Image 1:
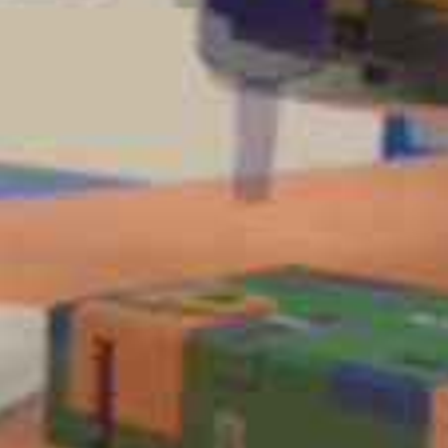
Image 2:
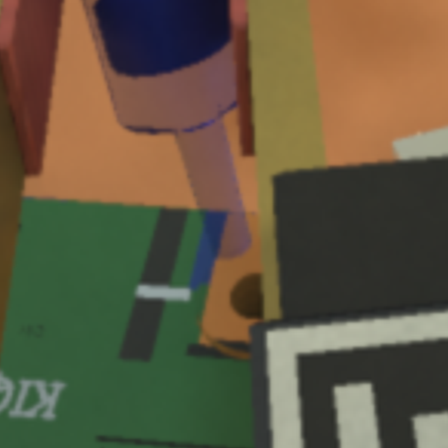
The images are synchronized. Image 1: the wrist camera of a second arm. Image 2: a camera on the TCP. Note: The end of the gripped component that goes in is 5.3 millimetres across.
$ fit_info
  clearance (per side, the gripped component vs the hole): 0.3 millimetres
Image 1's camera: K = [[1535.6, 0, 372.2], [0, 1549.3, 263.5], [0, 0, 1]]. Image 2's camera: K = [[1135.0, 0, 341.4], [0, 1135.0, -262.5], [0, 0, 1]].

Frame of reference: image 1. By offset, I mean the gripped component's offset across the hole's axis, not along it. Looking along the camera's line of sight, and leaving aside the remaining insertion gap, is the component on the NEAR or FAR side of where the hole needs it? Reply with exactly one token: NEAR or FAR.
FAR
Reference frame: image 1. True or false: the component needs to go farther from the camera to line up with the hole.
False
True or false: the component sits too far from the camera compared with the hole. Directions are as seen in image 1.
True
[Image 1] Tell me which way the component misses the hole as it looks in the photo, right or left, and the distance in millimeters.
Right, 3 millimeters
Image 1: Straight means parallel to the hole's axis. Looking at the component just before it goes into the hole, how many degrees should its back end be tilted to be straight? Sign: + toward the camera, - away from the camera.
-20°
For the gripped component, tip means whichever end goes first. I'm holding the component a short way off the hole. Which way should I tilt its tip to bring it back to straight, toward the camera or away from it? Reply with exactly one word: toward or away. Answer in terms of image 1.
toward
